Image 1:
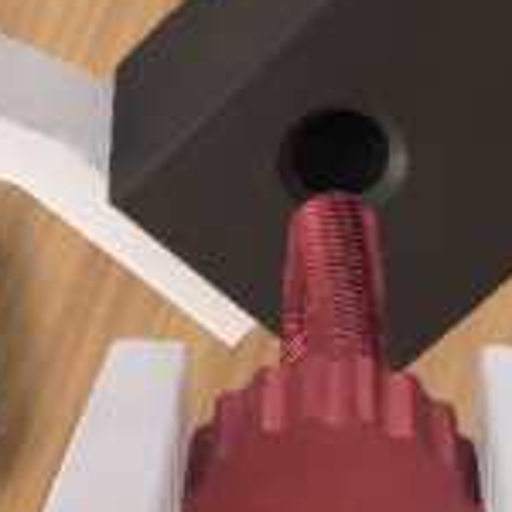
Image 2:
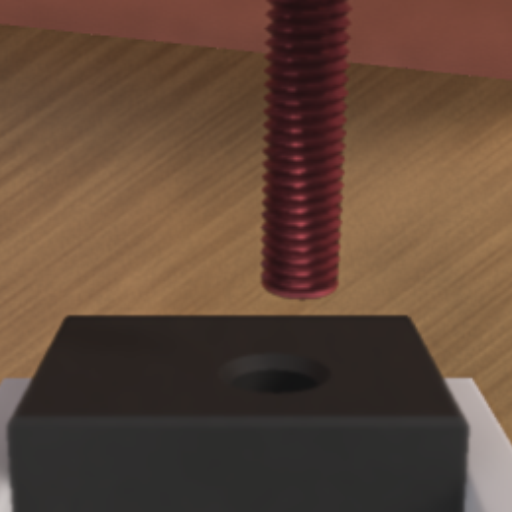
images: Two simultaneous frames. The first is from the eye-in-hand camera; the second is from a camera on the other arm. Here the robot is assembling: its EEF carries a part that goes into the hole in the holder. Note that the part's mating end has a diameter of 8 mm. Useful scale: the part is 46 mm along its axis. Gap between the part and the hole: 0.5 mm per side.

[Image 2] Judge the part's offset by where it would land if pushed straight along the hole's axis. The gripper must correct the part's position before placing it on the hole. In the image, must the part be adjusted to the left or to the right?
To the left

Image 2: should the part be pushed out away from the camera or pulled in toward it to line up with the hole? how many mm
pulled in toward the camera, 0.7 mm

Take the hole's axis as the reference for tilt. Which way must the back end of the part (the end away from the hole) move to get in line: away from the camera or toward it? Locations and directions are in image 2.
Away from the camera

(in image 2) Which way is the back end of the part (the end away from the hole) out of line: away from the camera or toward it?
Toward it

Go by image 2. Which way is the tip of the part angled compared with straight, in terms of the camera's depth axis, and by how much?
Away from the camera, 7°
